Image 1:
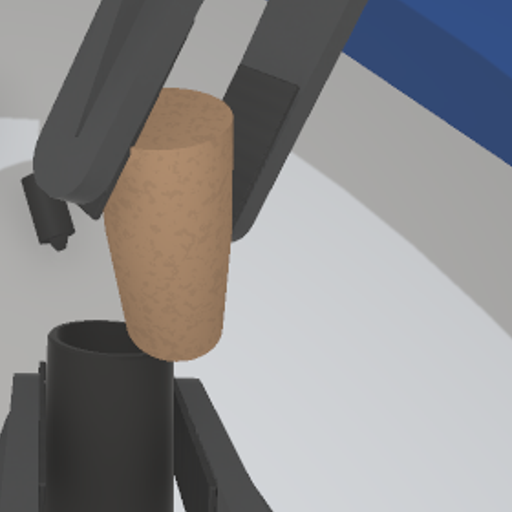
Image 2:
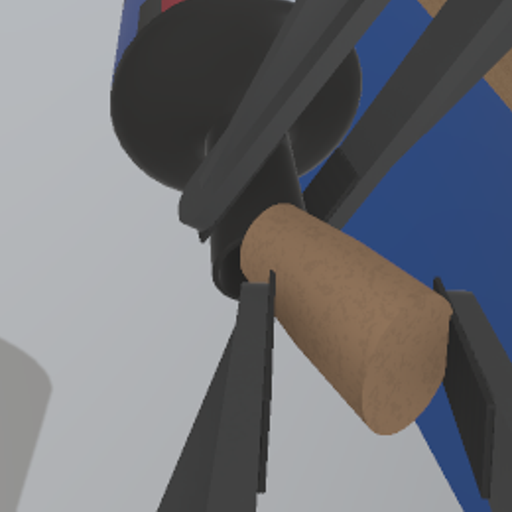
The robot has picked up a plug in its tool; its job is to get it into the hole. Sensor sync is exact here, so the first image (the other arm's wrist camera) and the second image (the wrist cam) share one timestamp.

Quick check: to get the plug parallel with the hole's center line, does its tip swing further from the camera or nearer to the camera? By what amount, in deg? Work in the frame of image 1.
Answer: Nearer, 31°
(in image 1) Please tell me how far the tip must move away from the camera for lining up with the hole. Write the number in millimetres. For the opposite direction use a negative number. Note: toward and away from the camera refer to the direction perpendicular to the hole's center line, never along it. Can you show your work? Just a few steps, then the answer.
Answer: Image 1: tip at (173, 321), hole at (110, 336)
Image 2: tip at (273, 242), hole at (264, 268)
Let g be the gap along the axis, d the offset away from image 1's camera, and s the offset to the right in image 1
s ≈ 10.0 mm
In image 1 it looks 2.6 mm out along the axis: 0.97 g + 0.25 d - 0.01 s = 2.6
In image 2 it looks 2.2 mm across the axis (right is positive): -0.84 d - 0.54 s = 2.2
Solving: g = 5.1 mm, d = -9.0 mm
=> 9.0
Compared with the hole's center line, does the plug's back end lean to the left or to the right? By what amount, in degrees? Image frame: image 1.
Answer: Left, 5°
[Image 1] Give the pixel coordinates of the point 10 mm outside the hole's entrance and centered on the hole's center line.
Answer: (112, 272)
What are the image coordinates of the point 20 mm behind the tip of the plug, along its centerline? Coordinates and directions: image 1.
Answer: (166, 207)
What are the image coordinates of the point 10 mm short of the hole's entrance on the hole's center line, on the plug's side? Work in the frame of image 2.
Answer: (271, 316)
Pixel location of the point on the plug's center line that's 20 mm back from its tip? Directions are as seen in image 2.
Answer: (344, 304)
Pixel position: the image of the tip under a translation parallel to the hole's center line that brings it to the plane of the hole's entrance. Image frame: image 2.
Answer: (269, 219)
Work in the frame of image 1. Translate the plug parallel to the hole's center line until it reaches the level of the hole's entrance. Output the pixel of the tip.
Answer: (173, 358)
